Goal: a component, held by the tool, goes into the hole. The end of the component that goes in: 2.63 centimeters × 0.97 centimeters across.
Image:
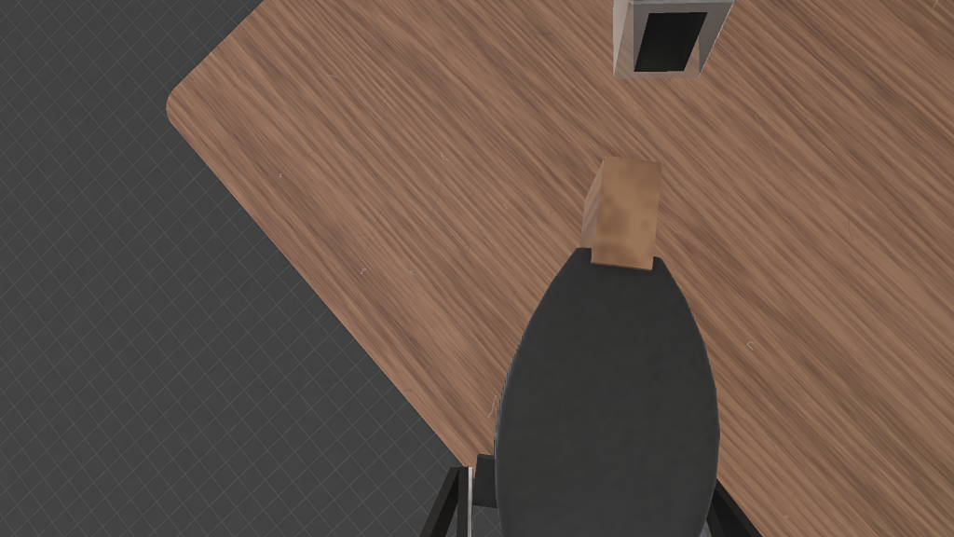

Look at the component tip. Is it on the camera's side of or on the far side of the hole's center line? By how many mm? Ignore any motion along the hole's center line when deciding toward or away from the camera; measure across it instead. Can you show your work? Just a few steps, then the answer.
Leading end at (620, 179), hole at (667, 44)
Gap along the axis ≈ 28.9 mm
Pushed straight in, it lands at (620, 29)
Its miss has a component of 18.0 px towards the camera
Scale that way ≈ 2.24 px/mm
Offset = 18.0 / 2.24 = 8.0 mm
=> Camera's side, 8.0 mm
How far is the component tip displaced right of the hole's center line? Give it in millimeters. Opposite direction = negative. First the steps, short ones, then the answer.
Leading end at (620, 179), hole at (667, 44)
Gap along the axis ≈ 28.9 mm
Pushed straight in, it lands at (620, 29)
Its miss has a component of 47.4 px left
Scale that way ≈ 5.36 px/mm
Offset = 47.4 / 5.36 = 8.8 mm
=> -8.8
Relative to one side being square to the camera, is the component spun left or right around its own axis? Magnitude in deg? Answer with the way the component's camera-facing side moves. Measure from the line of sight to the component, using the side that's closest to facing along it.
Right, 7°
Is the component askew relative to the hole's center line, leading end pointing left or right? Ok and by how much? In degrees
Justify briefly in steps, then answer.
Leading end at (620, 179)
50 mm back along its center line: (590, 458)
If it were straight, that would be at (622, 460)
The difference has a component of 30.9 px left
At about 5.86 px/mm, that's 30.9 / 5.86 = 5.3 mm
Its back end leans asin(5.3 / 50) = 6° that way, so its leading end points right
=> Right, 6°
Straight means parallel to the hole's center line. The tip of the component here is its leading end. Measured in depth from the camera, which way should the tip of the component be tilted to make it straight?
Toward the camera
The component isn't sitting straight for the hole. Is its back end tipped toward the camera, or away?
Toward
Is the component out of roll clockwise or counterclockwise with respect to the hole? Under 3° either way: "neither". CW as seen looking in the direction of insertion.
Clockwise
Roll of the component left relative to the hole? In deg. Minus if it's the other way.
-4
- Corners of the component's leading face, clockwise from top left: (605, 155), (660, 162), (634, 199), (587, 193)
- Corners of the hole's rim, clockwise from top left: (649, 13), (708, 11), (683, 71), (633, 71)
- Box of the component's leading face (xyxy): [587, 155, 660, 199]
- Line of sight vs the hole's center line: 66°
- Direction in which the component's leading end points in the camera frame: [0.13, -0.98, 0.16]
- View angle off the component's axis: 73°
